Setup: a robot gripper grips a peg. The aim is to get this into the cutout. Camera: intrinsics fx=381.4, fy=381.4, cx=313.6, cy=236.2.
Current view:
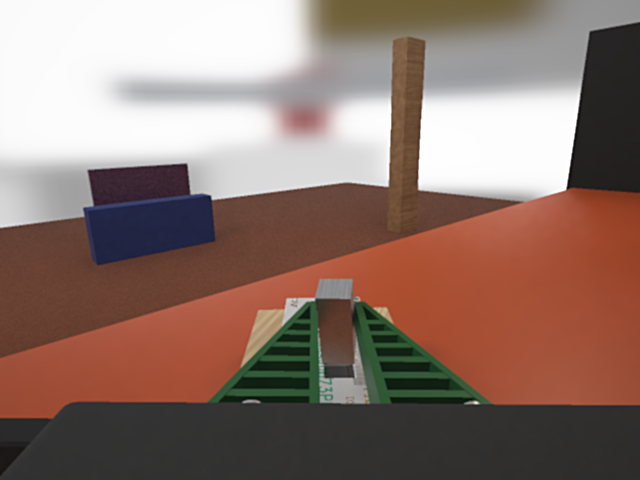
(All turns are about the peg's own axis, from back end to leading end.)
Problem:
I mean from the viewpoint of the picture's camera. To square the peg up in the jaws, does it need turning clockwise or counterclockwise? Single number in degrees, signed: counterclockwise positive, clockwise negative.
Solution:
9
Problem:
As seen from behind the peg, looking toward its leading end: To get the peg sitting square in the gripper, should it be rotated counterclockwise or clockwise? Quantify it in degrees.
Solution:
9° counterclockwise
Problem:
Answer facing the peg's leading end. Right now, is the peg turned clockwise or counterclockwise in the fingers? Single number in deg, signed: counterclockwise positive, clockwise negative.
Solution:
9
